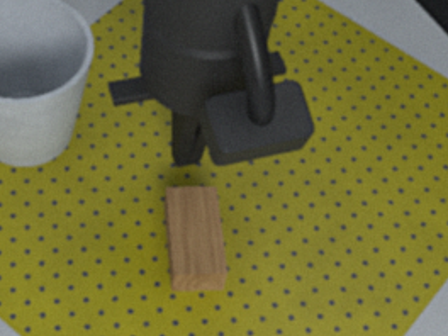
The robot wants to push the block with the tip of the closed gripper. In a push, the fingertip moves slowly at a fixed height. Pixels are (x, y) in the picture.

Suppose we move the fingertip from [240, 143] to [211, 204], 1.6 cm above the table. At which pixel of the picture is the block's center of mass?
[194, 237]

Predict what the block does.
It slides along with almost no turn.
